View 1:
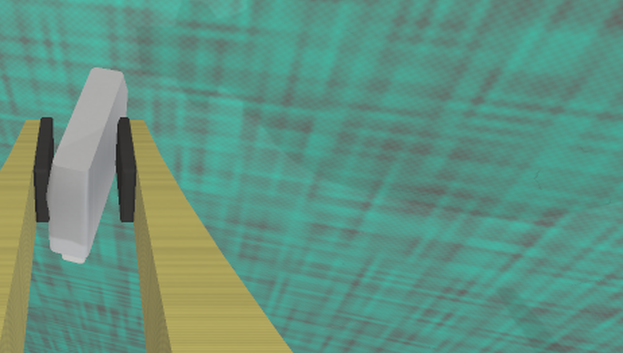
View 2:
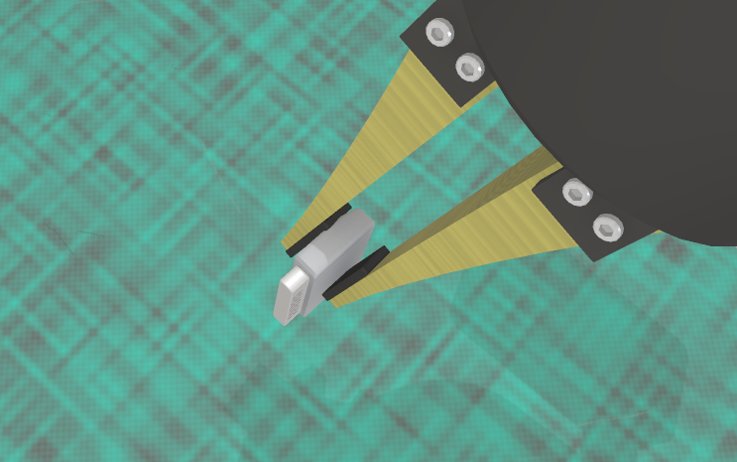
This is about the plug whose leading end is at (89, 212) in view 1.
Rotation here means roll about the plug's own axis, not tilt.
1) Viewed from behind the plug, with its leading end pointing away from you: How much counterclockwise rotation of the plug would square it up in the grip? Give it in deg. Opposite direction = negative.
16
